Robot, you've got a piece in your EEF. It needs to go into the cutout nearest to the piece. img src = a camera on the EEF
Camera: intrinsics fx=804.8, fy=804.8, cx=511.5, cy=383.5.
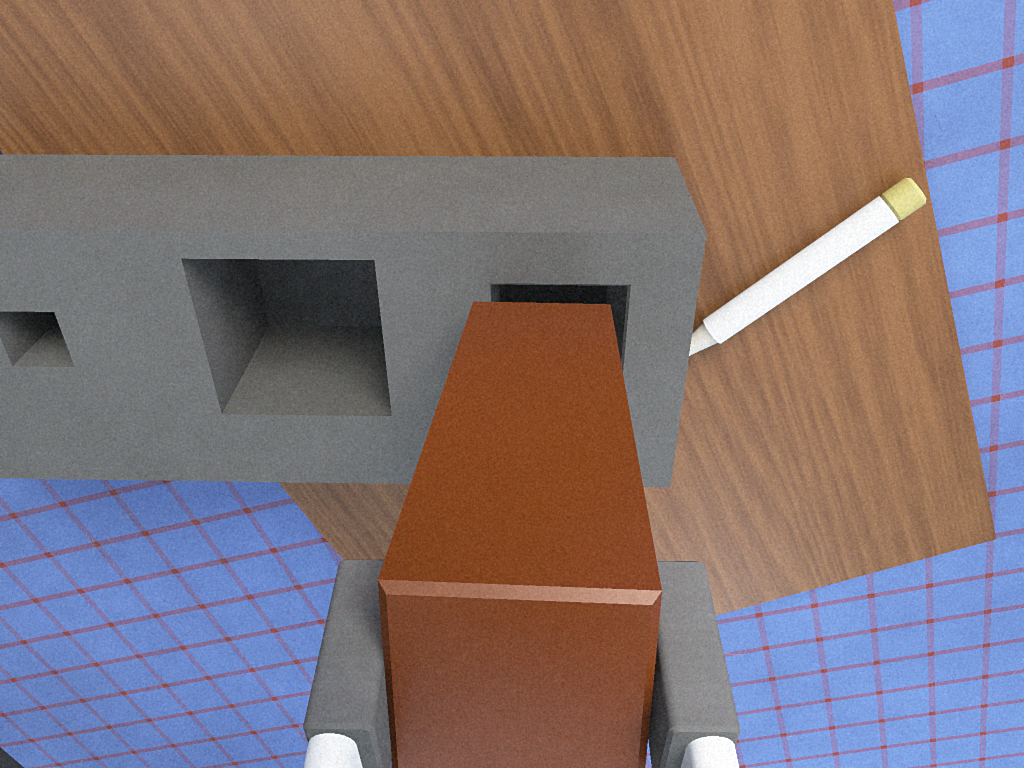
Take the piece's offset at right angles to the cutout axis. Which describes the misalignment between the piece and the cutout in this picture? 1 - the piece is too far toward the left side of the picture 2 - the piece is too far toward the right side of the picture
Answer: 1
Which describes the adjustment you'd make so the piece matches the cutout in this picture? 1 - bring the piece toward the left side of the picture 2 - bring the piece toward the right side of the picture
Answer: 2
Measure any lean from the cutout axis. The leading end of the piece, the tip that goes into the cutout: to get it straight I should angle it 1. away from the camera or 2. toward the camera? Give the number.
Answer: 2
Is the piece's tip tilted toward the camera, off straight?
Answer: No.
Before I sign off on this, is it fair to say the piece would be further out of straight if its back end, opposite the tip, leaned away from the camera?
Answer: No
